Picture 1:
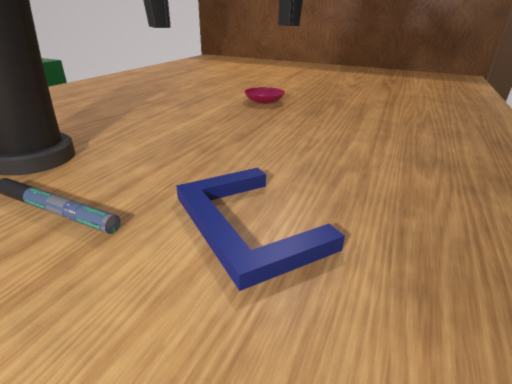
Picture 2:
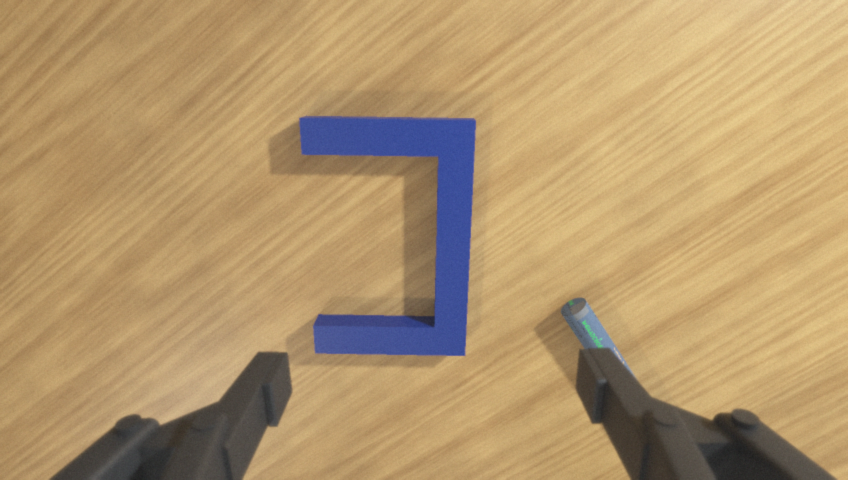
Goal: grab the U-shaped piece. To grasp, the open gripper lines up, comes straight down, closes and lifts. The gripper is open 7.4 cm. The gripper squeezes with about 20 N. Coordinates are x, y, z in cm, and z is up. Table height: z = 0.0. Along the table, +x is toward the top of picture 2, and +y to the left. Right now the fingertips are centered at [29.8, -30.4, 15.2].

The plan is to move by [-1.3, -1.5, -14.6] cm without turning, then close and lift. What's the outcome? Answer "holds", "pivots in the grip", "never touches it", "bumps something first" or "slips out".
holds
